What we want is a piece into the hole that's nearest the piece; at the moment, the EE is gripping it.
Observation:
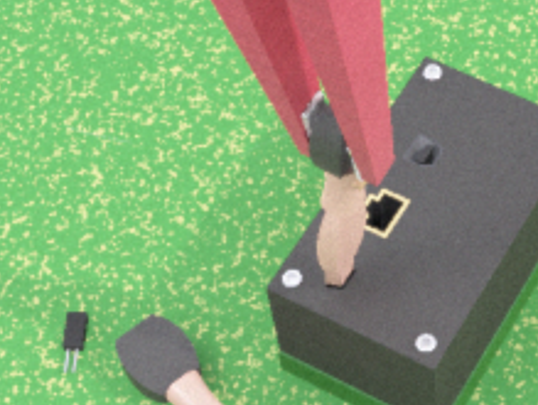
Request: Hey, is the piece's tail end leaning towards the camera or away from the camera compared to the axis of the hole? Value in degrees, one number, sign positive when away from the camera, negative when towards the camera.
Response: 1

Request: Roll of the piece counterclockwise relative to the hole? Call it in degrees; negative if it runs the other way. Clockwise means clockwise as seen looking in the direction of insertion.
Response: 0

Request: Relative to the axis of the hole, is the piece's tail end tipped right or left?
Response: Right

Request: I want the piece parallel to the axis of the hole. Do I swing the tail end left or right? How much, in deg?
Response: Left, 5°

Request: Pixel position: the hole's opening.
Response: x=342, y=276

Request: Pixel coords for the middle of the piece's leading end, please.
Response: x=340, y=274

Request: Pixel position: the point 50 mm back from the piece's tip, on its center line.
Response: x=344, y=173

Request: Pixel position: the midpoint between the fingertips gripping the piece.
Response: x=348, y=160

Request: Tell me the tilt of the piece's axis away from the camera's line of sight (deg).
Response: 31°

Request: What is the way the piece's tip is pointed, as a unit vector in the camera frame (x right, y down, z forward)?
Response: [-0.06, 0.59, 0.81]

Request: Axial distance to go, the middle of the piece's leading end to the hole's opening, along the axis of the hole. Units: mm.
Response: 4 mm

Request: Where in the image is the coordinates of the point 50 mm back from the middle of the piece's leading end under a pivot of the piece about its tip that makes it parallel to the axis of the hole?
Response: x=326, y=177

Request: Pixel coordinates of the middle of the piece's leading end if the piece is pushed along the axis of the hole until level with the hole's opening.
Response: x=341, y=281
